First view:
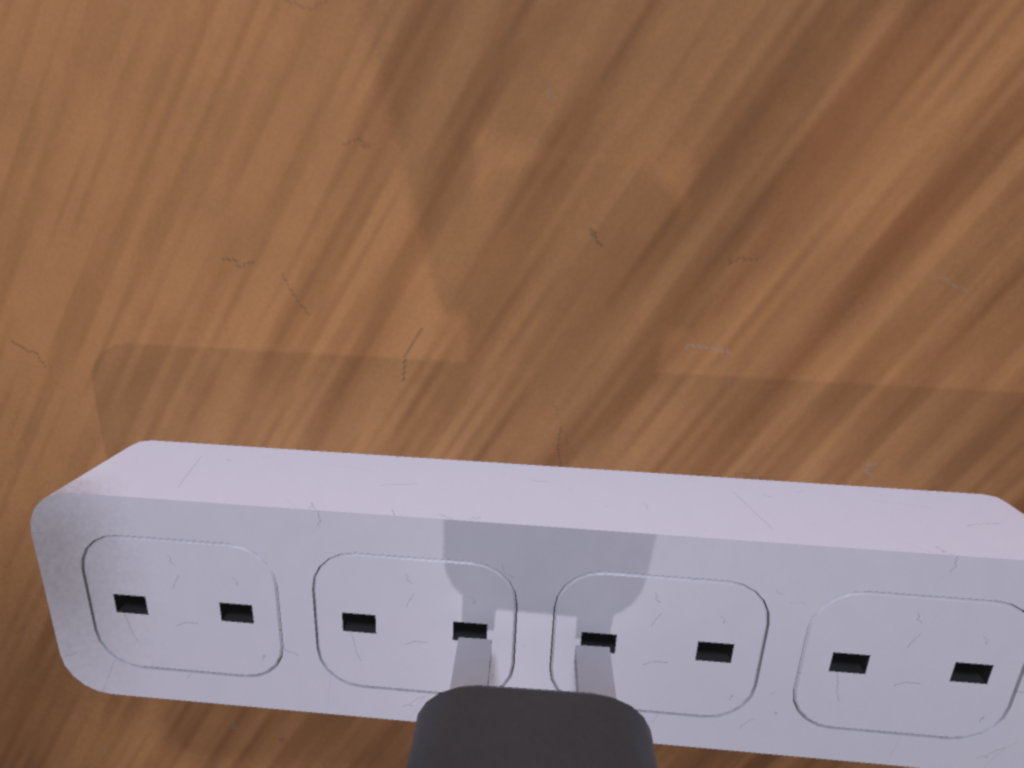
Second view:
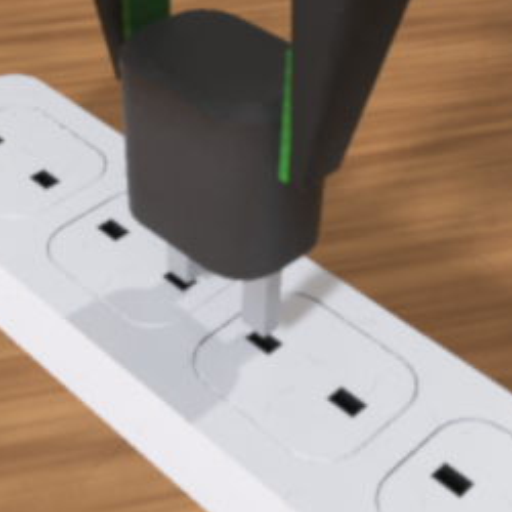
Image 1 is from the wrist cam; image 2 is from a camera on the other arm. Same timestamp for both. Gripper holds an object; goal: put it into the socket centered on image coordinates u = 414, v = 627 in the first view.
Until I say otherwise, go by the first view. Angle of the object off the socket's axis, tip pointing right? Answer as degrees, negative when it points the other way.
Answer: -1.8

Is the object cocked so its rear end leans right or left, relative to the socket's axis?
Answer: right

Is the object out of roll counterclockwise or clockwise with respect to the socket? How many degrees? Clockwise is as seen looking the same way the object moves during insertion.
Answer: 0.0 degrees

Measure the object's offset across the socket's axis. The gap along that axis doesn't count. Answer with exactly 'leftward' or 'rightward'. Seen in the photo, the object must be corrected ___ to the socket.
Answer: leftward

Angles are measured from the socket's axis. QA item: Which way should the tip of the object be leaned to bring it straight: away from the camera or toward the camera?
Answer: The tip should be leaned 3.7° away from the camera.

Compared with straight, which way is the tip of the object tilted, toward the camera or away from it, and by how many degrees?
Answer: Toward the camera, 3.7°
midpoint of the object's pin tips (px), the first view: (533, 648)
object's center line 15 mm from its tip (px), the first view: (532, 718)
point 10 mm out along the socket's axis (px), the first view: (402, 665)
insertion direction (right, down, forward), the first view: [0.07, -0.31, 0.95]
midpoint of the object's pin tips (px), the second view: (221, 299)
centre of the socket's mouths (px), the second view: (304, 370)
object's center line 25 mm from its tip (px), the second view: (223, 198)
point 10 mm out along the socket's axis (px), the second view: (306, 335)
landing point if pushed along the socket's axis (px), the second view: (221, 308)
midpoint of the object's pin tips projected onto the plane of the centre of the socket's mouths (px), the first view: (533, 637)

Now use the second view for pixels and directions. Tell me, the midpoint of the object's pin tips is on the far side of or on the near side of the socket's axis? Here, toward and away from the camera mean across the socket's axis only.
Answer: far side
